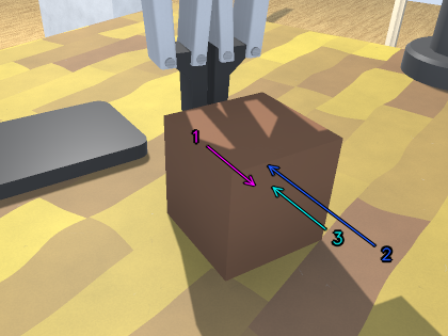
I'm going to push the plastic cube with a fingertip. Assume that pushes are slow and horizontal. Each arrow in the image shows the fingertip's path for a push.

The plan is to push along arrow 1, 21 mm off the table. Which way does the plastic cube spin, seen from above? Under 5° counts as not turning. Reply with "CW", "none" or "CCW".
CW
